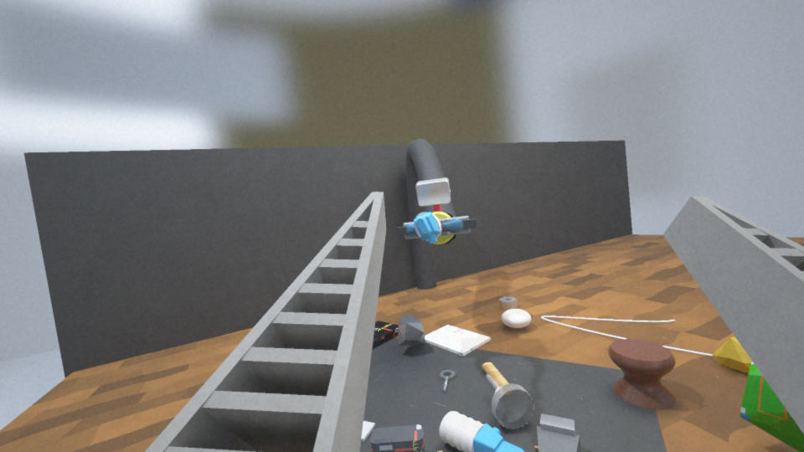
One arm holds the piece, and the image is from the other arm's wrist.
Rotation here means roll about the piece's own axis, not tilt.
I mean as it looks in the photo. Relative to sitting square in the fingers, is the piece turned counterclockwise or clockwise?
Counterclockwise
